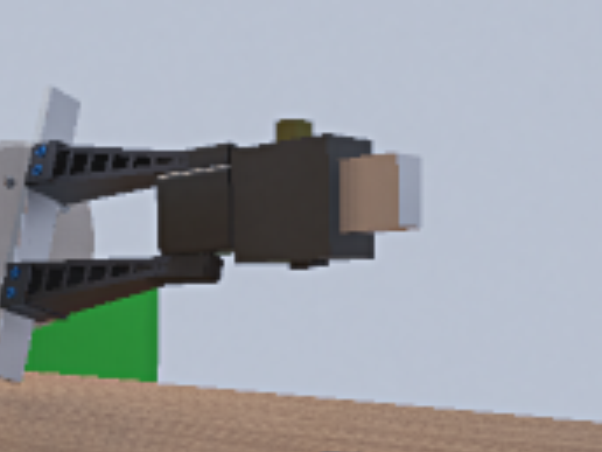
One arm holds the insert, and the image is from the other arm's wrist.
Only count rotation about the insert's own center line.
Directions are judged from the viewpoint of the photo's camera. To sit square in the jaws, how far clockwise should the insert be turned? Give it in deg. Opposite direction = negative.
+17.7

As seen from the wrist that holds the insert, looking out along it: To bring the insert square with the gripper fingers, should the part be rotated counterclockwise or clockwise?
counterclockwise

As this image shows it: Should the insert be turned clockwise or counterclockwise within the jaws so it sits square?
clockwise

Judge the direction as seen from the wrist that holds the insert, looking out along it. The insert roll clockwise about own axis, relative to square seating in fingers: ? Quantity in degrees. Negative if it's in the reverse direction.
+17.7
